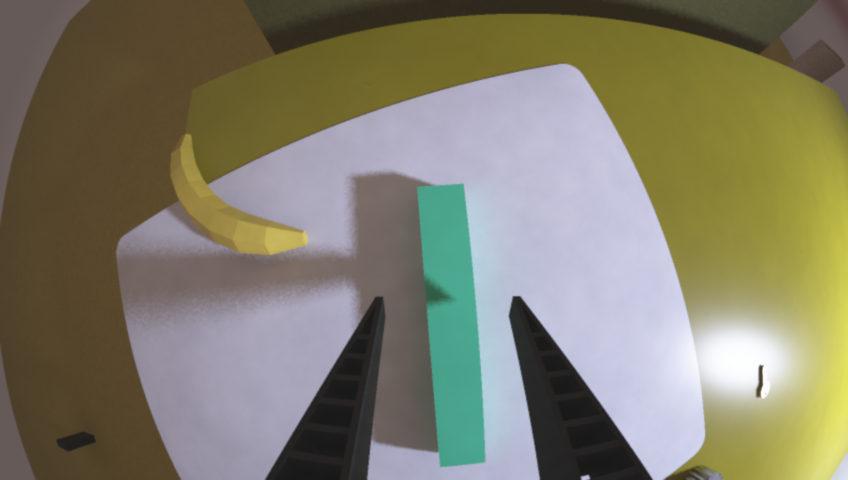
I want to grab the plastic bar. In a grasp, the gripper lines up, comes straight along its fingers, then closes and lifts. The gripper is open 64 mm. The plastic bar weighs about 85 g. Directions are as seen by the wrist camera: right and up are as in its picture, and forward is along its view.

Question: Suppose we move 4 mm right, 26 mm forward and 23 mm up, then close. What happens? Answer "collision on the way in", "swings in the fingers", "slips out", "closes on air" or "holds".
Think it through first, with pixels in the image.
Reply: Open fingertips: [397, 259] and [507, 259]
Their height above the table: 17 mm
Way in: clear.
The fingers overlap it by 10 mm from their tips.
Width at the pads: 28 mm
Once gripped, the pads press on it about 5° from head-on.
Weight: about 85 g
Center of mass: [452, 330]
The pads can hold that.
Answer: holds

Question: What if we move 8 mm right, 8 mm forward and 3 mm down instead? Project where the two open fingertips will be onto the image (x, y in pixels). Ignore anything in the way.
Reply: [402, 309] and [521, 308]

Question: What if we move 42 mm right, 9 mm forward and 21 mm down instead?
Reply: [464, 340] and [572, 334]
